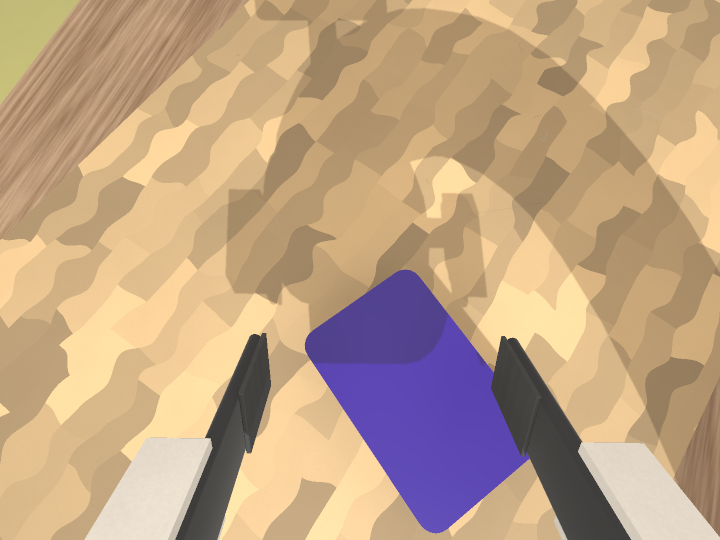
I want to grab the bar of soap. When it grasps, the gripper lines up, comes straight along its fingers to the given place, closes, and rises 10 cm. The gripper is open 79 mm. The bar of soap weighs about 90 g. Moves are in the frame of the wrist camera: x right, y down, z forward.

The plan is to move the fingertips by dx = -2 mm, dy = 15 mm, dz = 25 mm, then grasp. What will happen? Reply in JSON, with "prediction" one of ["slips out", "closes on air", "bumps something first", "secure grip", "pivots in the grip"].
{"prediction": "bumps something first"}

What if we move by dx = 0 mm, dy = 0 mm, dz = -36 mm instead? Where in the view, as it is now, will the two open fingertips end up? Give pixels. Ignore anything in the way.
[236, 391] and [543, 395]

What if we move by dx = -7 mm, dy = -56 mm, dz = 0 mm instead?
[249, 199] and [476, 203]

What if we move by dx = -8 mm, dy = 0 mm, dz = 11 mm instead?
[254, 353] and [465, 356]

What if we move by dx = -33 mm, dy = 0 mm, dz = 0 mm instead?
[173, 359] and [400, 362]
